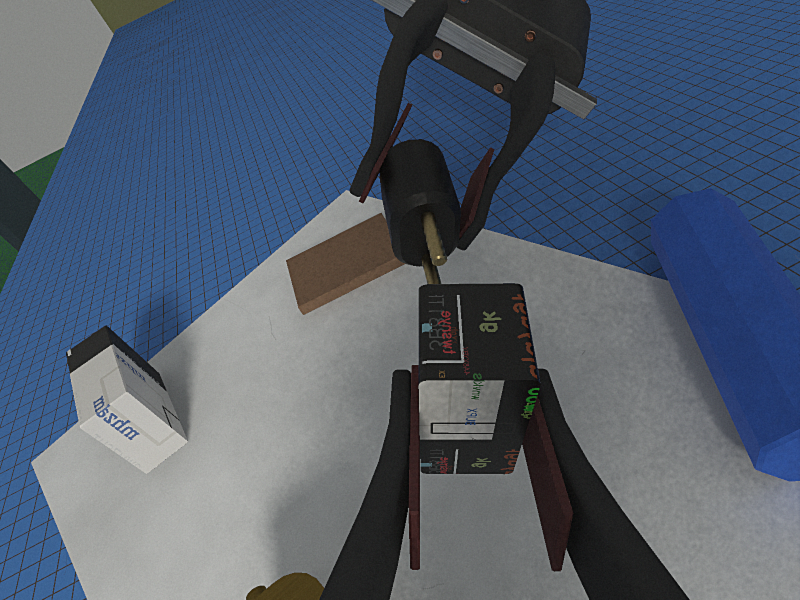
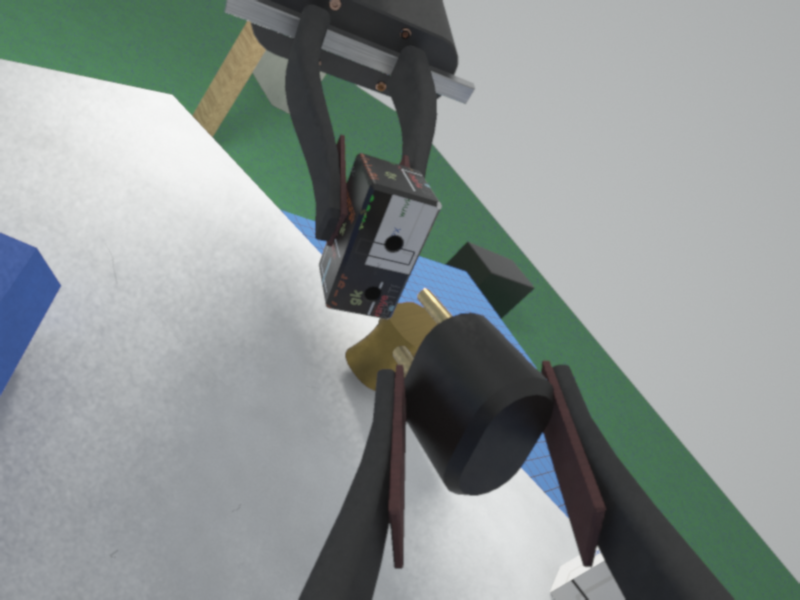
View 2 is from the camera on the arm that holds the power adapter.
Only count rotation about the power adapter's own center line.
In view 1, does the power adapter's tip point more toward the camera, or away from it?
Toward
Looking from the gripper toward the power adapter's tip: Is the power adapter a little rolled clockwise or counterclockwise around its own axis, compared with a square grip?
Clockwise
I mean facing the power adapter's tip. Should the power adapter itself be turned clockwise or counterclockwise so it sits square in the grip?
Clockwise
